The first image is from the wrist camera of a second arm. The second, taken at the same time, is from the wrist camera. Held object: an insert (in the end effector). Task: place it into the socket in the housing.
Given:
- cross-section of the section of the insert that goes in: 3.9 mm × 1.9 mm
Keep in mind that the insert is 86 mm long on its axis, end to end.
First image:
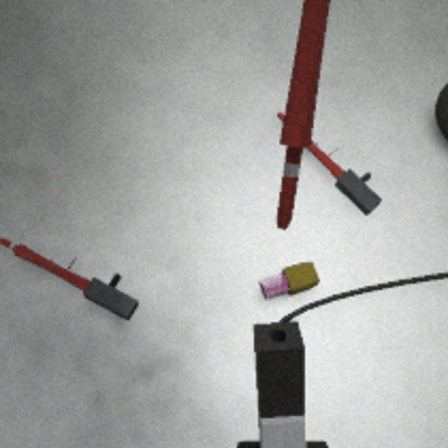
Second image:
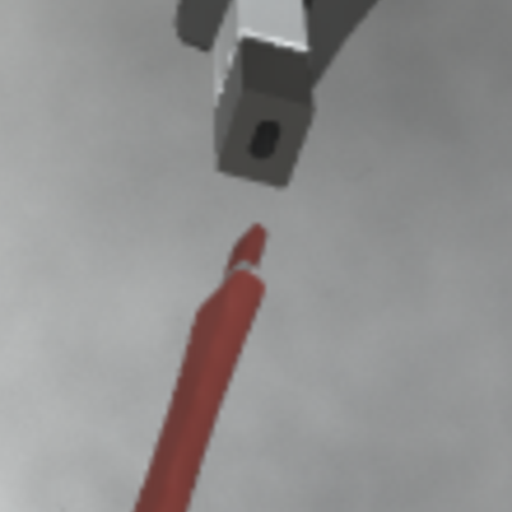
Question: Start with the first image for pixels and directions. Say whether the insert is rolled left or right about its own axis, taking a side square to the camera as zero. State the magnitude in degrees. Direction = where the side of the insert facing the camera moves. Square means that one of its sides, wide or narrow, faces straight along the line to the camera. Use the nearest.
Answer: Hard to tell from this view: somewhere between 38° left and 0°. I'd look again from closer, or from another side.
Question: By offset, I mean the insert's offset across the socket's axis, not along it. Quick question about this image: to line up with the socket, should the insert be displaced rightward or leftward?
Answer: It should be displaced leftward.
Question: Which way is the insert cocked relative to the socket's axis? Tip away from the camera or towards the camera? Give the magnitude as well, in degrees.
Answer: towards, 6°
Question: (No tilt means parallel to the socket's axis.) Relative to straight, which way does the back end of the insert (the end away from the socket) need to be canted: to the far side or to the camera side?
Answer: Camera side
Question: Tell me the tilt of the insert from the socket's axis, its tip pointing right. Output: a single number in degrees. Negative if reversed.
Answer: -10
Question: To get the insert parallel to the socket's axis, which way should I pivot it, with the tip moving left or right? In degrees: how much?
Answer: right, 10°
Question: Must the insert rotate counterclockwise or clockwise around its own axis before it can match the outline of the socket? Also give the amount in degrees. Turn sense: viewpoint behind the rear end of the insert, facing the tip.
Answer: Can't tell exactly from this view: probably between 5° counterclockwise and 35° counterclockwise. I'd look again from closer, or from another side.
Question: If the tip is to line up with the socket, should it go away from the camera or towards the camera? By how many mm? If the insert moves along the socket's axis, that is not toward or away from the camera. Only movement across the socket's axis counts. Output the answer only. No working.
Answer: towards, 1.2 mm
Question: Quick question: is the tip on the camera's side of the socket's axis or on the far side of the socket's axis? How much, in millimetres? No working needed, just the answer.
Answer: far side, 1.2 mm
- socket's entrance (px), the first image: [278, 335]
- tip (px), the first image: [282, 228]
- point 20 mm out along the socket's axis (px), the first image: [273, 208]
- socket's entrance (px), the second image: [265, 139]
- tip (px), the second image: [253, 233]
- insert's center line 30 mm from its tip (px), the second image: [185, 433]
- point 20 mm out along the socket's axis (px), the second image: [271, 245]
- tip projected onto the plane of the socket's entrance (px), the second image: [248, 146]
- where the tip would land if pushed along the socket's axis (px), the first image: [285, 331]
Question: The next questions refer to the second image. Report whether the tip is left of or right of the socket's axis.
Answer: left
